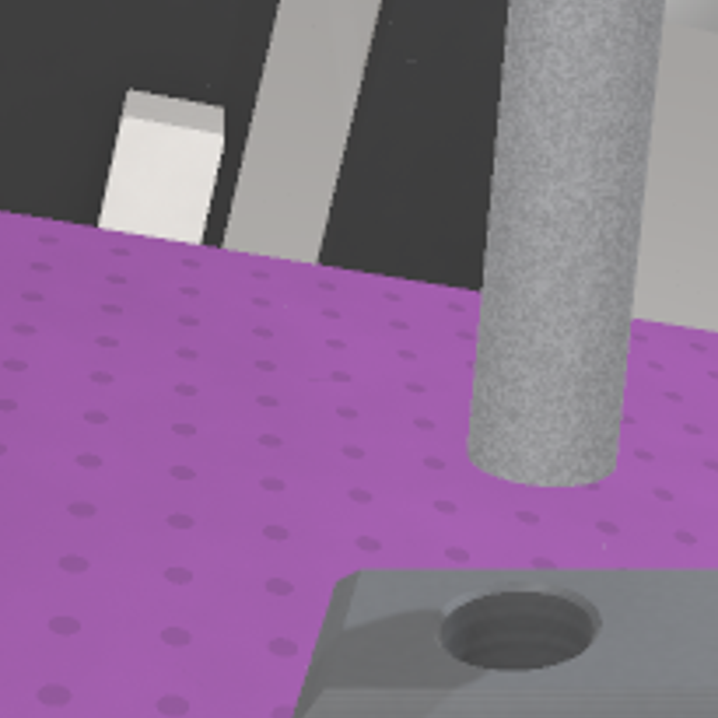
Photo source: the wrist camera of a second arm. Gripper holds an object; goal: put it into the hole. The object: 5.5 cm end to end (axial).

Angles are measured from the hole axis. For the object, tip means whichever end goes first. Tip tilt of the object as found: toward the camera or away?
As found, the tip is tilted 3° toward the camera.
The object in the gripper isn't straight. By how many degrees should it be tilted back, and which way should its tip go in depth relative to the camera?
3°, tip away from the camera
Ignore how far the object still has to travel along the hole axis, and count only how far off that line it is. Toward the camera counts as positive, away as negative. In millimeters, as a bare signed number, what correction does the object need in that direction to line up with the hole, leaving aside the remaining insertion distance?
1.5
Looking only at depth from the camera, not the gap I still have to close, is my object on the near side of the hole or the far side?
It's on the far side.
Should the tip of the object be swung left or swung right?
It should be swung right.
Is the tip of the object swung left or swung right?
It's swung left.
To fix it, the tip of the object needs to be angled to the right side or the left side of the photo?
It needs to be angled to the right side.
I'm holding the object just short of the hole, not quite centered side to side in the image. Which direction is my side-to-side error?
Rightward.
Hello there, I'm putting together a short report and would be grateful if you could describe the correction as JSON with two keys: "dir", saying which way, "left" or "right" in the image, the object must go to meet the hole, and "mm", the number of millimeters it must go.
{"dir": "left", "mm": 1.6}
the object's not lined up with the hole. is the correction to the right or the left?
to the left
